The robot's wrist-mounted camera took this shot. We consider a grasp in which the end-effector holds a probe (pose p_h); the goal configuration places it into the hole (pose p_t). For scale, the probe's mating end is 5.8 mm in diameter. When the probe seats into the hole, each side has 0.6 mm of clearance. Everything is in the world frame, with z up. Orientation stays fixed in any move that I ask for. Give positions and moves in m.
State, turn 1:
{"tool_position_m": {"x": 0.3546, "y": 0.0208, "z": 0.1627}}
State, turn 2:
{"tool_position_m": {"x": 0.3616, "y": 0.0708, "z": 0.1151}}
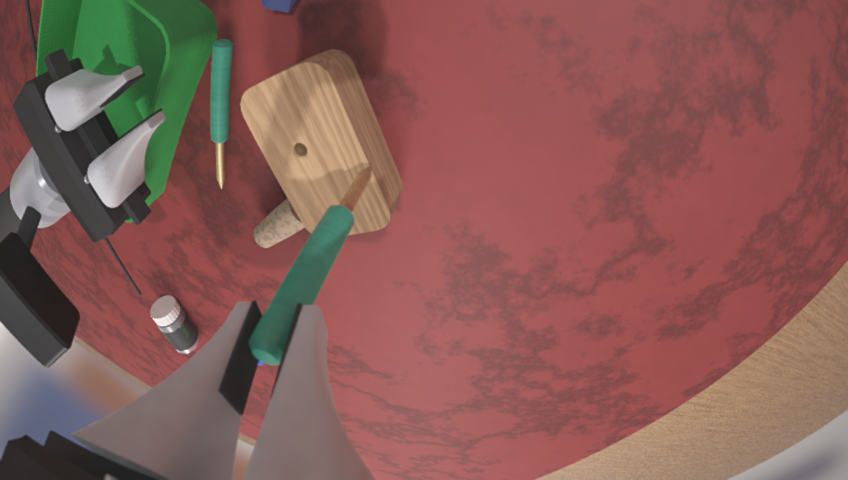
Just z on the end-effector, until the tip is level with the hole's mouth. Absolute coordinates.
{"x": 0.3616, "y": 0.0708, "z": 0.1128}
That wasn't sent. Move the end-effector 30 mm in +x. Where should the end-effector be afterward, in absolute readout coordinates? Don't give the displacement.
{"x": 0.3916, "y": 0.0708, "z": 0.1151}
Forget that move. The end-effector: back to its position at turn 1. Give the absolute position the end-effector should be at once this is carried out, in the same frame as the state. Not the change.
{"x": 0.3546, "y": 0.0208, "z": 0.1627}
